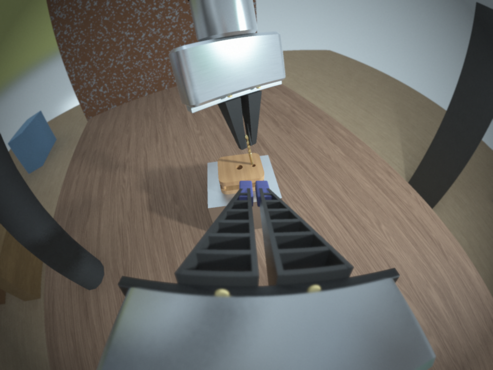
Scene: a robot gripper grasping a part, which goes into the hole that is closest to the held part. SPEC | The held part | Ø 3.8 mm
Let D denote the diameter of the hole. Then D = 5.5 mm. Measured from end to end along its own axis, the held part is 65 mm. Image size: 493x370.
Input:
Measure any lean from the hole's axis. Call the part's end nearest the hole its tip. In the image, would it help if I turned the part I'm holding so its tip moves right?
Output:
No
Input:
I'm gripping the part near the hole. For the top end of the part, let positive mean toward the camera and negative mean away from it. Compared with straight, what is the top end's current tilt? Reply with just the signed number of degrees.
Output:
20
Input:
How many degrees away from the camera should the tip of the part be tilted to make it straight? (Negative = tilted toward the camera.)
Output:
-20°
